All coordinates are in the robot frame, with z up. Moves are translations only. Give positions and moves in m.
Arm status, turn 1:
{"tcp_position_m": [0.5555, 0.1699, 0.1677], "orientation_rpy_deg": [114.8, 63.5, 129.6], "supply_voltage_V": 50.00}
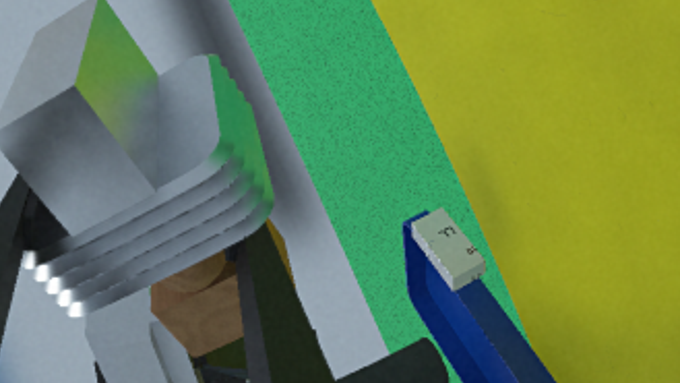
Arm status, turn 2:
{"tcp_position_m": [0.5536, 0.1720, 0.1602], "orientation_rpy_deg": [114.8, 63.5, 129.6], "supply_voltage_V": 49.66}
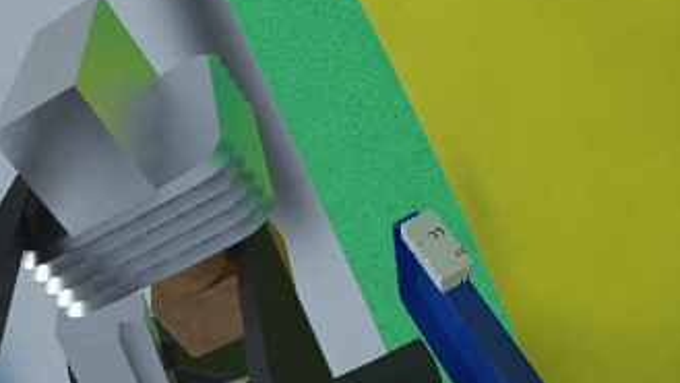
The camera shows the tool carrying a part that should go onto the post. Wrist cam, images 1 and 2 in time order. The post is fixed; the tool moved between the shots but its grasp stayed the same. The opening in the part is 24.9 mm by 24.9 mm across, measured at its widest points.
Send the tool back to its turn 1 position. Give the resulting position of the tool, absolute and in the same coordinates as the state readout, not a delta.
[0.5555, 0.1699, 0.1677]
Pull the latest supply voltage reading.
49.66 V
